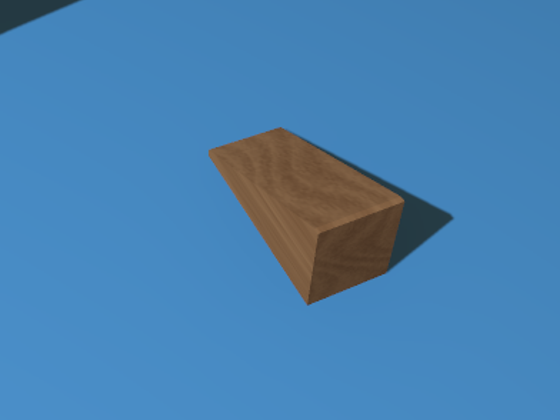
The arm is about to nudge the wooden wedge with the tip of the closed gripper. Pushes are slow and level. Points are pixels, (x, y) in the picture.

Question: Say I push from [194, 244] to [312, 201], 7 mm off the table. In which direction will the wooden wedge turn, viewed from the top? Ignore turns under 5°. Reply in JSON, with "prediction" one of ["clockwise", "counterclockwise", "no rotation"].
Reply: {"prediction": "clockwise"}

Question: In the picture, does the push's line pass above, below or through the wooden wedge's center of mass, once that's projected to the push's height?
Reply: Above it

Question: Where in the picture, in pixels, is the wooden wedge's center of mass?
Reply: [310, 208]

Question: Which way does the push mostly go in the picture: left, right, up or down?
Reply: right
